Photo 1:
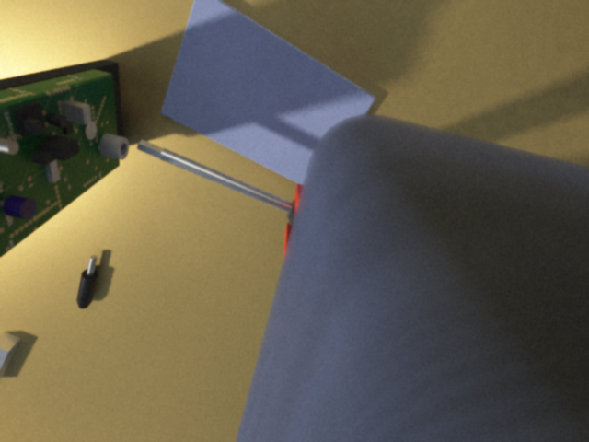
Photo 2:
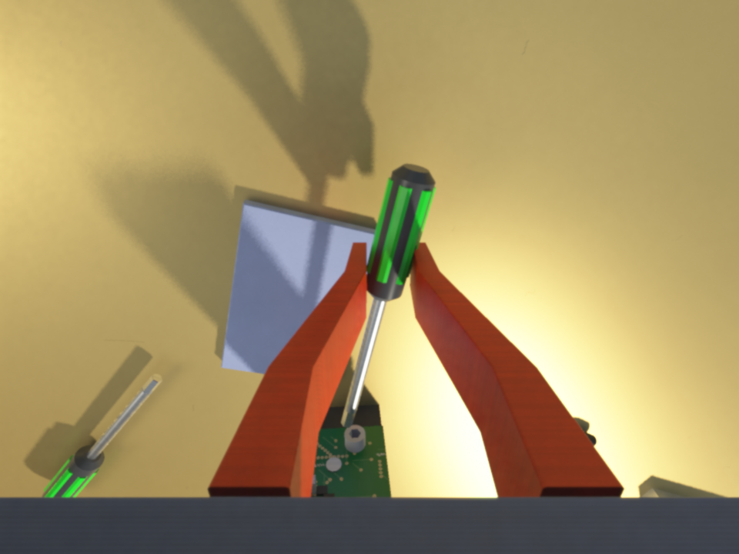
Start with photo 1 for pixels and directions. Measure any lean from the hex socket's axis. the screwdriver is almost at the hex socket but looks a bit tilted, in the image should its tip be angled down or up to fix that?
its tip should be angled down.
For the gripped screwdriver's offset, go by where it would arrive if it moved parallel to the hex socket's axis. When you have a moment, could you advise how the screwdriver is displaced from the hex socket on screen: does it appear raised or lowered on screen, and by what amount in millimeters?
Raised, 3 mm
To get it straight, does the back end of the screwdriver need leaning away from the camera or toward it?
Toward the camera
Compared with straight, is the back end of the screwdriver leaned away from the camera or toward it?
Away from the camera
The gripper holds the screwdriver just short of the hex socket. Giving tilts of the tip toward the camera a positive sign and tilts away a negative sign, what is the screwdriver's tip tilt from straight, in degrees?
+5°
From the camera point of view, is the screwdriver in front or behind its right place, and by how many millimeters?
In front, 2 mm
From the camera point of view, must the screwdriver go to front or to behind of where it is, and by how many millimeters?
To behind, 2 mm
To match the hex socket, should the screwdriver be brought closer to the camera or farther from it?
Farther
